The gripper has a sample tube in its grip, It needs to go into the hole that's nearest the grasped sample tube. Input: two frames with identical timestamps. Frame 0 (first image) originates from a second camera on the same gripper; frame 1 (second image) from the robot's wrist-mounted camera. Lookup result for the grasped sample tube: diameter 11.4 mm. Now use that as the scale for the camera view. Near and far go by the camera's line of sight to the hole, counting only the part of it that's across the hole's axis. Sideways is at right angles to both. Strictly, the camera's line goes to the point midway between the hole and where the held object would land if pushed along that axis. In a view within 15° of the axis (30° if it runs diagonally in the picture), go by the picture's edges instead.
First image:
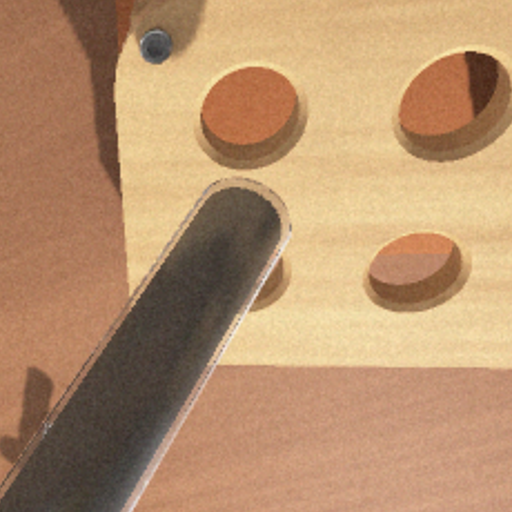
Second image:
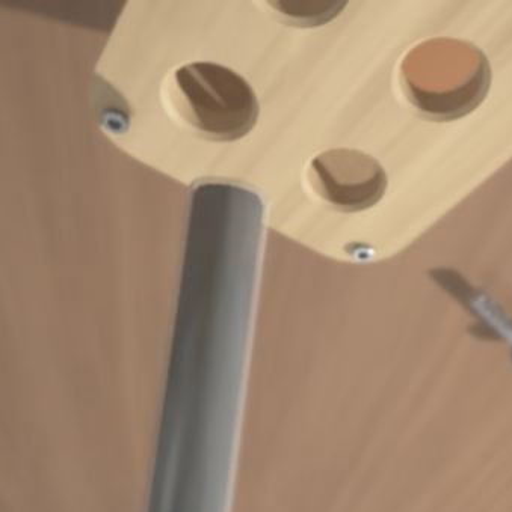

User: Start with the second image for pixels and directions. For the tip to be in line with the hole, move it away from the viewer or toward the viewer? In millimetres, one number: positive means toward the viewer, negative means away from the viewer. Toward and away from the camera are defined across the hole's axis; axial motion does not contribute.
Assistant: 2.3
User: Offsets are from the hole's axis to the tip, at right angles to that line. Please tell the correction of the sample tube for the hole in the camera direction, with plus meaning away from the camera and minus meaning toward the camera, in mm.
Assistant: -2.3 mm
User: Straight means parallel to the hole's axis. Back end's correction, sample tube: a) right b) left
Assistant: b
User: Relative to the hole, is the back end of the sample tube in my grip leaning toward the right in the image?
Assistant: Yes
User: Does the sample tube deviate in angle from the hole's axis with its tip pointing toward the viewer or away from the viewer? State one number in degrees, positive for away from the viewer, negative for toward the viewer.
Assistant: -28
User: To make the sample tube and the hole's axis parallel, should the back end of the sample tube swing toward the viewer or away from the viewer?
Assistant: toward
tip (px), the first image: (247,213)
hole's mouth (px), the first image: (249,118)
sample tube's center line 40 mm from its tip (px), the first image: (70,491)
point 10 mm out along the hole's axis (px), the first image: (253,152)
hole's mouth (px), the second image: (210,103)
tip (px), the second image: (230,189)
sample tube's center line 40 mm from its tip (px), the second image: (191,474)
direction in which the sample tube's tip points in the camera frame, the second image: [0.11, -0.99, 0.11]
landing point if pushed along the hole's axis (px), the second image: (242,126)
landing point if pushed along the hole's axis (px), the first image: (242,160)
